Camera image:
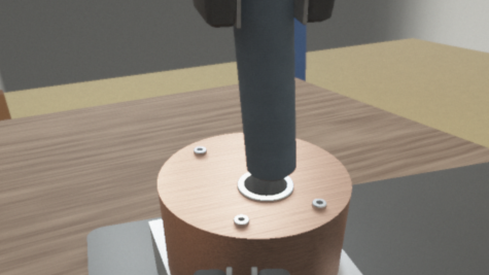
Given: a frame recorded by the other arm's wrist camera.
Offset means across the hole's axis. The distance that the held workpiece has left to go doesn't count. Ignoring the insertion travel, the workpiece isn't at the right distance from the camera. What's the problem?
It's too close to the camera.

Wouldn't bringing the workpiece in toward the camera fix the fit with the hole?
No

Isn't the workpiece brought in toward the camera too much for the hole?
Yes

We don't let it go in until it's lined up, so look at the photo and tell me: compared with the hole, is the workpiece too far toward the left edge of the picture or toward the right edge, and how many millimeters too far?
Toward the right edge, 1.9 mm

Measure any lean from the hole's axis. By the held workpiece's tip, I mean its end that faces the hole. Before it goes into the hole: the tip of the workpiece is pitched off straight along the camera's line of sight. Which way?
Away from the lens

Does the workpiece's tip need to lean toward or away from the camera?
It needs to lean toward the camera.

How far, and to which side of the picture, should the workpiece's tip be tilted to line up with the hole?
5° to the left

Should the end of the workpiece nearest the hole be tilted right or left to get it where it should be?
left
